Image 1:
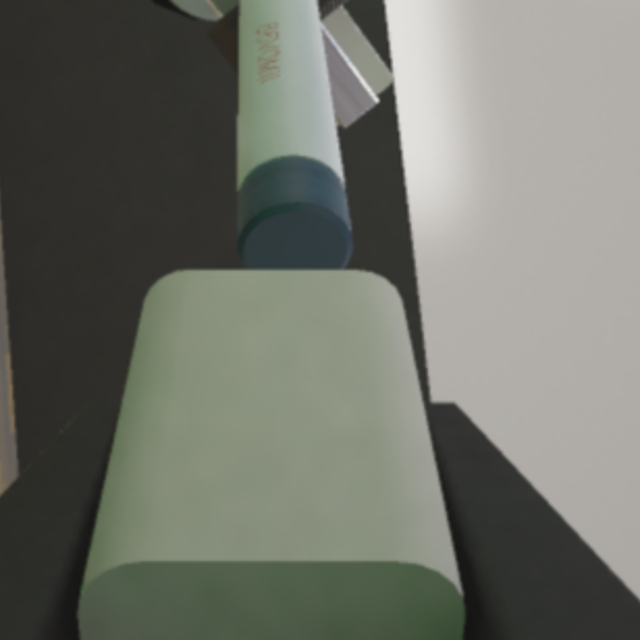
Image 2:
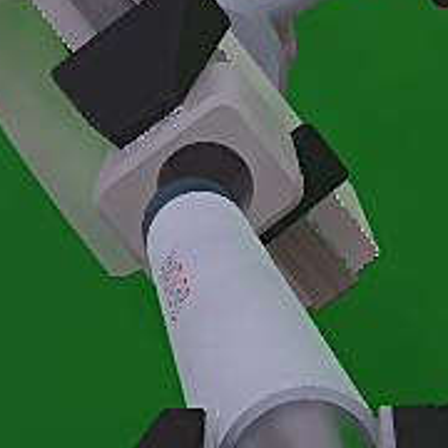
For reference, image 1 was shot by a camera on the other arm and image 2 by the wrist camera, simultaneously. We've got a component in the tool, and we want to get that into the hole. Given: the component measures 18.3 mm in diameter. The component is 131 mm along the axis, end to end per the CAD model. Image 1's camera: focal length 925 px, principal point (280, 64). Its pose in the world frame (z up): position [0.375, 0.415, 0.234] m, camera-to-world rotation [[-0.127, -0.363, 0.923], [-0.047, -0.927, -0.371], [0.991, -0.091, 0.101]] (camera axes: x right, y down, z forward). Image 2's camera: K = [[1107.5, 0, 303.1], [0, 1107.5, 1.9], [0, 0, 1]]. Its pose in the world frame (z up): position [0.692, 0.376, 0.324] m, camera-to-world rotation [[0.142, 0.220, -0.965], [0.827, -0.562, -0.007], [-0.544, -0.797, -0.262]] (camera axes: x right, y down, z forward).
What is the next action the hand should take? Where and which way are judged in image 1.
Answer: Swing the component's tail end 9° away from the viewer, pivoting on its leading end. Move the component 3 mm to the left. Then guide it straight in.
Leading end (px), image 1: (295, 251)
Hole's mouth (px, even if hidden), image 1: (276, 380)
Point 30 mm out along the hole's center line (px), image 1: (276, 248)
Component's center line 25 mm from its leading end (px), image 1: (288, 157)
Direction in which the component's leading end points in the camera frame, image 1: [0.03, 0.50, -0.86]
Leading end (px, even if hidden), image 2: (190, 224)
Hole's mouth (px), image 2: (204, 189)
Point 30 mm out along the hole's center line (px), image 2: (202, 234)
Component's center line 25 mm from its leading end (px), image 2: (207, 261)
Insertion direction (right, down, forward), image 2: [-0.07, -0.12, 0.99]
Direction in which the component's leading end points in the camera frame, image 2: [-0.21, -0.05, 0.98]
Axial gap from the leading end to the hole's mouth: 30 mm
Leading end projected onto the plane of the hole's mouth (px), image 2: (194, 179)
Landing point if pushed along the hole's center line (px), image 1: (299, 383)
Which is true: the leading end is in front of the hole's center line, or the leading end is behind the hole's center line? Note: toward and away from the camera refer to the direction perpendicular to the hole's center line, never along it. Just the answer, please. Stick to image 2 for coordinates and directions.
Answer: In front
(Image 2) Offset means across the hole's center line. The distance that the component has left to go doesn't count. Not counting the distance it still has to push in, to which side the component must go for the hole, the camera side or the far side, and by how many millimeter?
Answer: To the far side, 2 mm.
